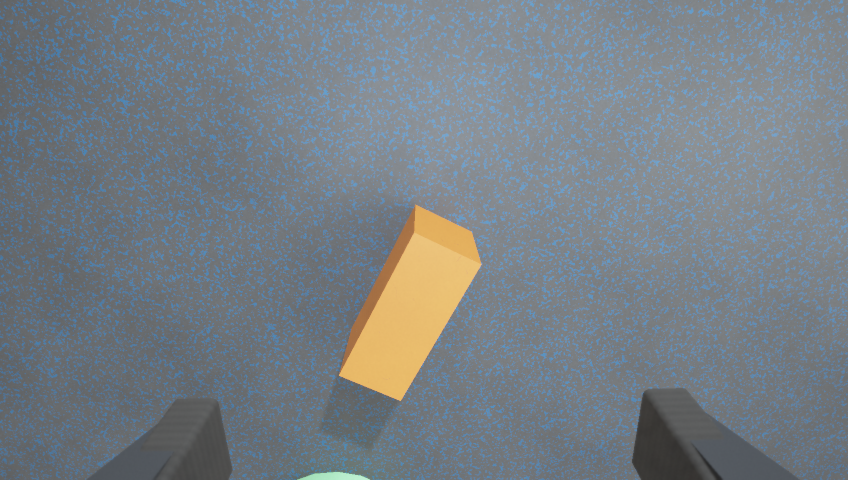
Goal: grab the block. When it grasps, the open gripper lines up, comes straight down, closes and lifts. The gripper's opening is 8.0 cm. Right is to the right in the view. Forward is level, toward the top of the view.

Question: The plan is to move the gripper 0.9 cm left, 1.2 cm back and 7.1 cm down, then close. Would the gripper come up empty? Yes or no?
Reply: No
